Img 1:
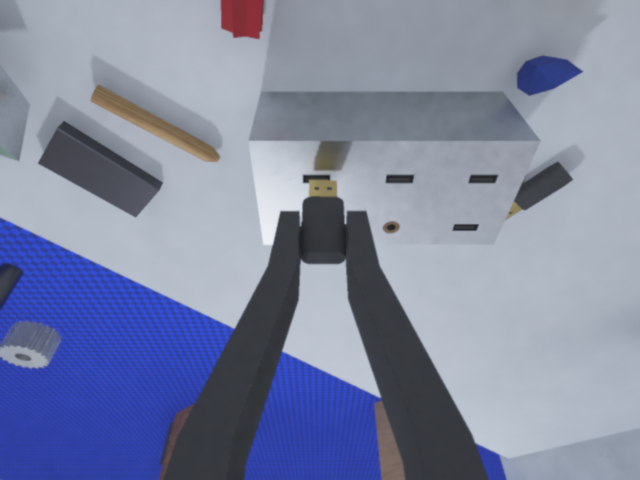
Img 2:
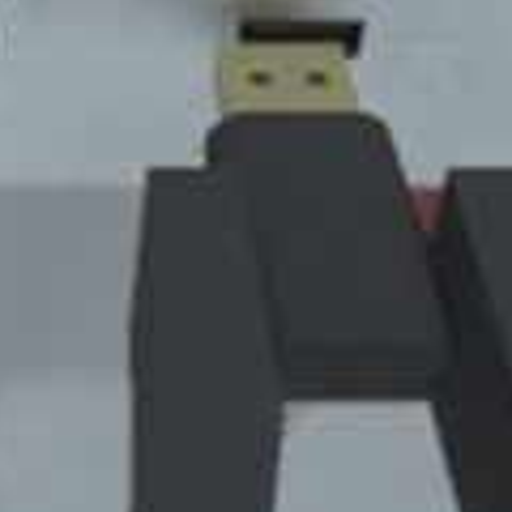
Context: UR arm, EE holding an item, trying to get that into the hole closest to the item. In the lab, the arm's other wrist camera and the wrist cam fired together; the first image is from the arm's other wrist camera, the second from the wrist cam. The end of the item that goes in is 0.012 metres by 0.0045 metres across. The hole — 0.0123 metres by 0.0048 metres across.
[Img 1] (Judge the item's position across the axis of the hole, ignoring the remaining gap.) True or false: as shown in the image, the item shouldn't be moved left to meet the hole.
False

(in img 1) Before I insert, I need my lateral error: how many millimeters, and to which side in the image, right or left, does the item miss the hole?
3 mm, right

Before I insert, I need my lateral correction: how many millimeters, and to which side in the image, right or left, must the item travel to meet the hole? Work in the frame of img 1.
3 mm, left

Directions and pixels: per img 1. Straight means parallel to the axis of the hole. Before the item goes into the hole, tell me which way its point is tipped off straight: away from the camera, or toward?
Toward

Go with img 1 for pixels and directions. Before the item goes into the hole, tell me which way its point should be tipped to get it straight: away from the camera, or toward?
Away

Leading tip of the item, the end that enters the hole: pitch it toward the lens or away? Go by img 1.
Away
